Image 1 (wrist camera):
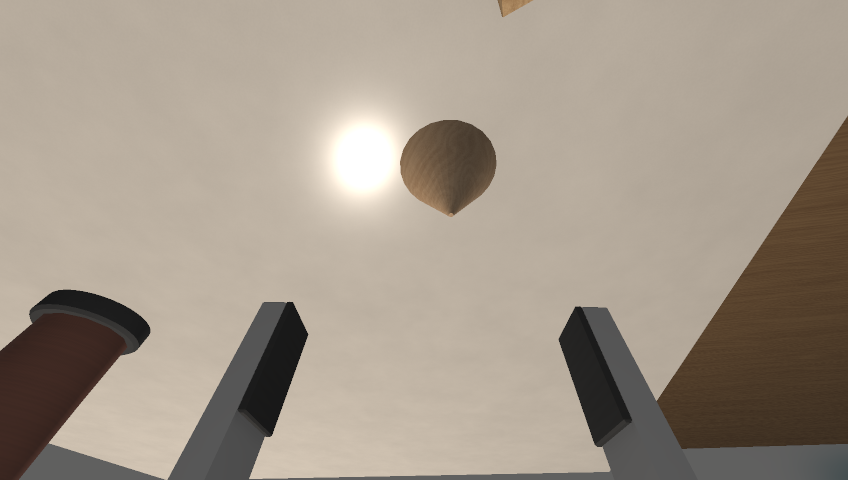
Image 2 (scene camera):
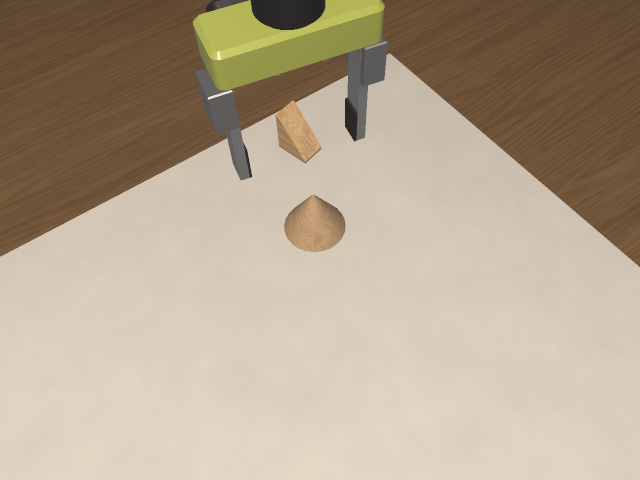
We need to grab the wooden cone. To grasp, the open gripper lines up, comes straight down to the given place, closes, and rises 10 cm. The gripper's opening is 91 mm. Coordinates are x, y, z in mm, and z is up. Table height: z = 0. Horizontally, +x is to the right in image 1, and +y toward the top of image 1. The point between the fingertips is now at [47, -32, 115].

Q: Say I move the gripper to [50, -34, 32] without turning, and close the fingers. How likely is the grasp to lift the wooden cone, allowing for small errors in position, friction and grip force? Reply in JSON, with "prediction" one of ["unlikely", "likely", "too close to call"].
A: {"prediction": "too close to call"}
